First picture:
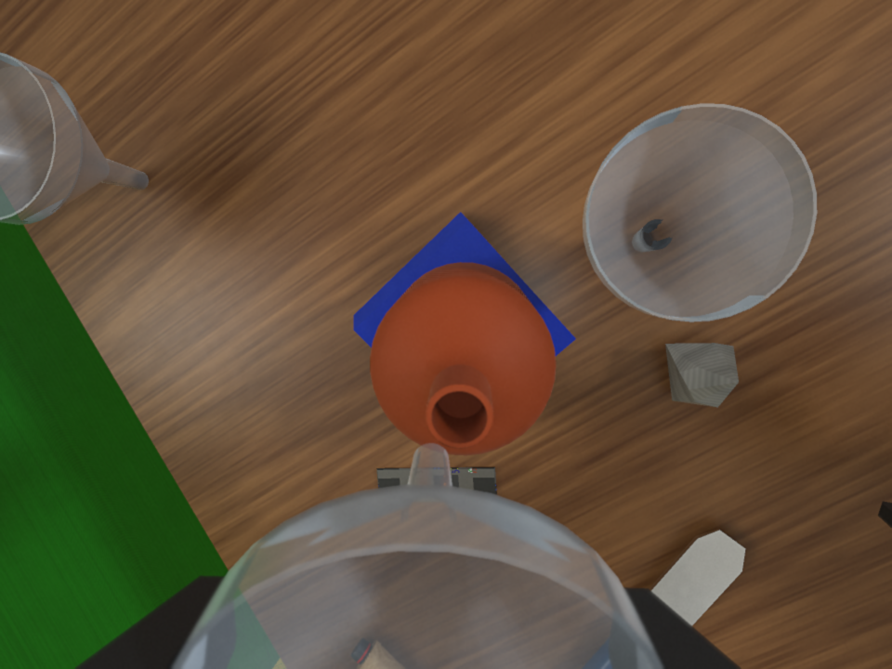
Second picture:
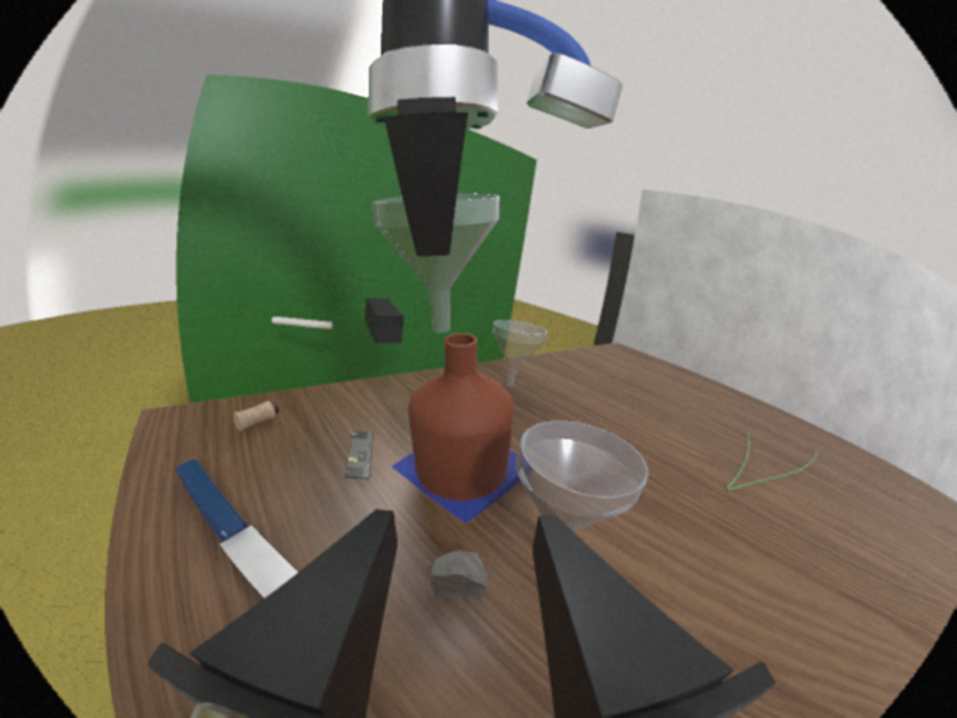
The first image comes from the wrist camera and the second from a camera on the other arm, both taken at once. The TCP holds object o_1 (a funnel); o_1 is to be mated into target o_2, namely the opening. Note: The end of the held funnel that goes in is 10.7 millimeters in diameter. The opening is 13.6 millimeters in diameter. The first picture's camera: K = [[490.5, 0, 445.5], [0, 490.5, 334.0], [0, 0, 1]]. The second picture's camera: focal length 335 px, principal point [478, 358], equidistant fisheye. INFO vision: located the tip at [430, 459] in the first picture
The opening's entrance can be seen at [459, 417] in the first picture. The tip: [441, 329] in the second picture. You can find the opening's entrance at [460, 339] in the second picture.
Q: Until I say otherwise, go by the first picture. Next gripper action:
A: Tilt the funnel's rear end 4 degrees left, pivoting on its tip. Shift the funnel 6 mm right and 10 mm closer to the camera. Then push it straight in.
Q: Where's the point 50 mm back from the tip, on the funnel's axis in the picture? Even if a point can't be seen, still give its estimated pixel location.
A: [424, 635]
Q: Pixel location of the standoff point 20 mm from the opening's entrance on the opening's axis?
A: [457, 456]
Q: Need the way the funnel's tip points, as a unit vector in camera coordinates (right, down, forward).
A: [-0.01, -0.25, 0.97]
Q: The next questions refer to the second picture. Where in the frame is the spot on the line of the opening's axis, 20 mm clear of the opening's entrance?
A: [460, 301]
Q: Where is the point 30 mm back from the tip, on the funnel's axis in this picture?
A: [438, 273]
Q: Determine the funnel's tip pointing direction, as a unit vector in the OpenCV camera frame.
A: [0.00, 0.86, 0.51]
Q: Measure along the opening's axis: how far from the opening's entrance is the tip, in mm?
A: 3 mm
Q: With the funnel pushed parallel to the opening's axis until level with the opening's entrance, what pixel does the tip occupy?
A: [441, 334]
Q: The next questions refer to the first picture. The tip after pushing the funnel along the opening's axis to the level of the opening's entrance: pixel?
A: [431, 453]
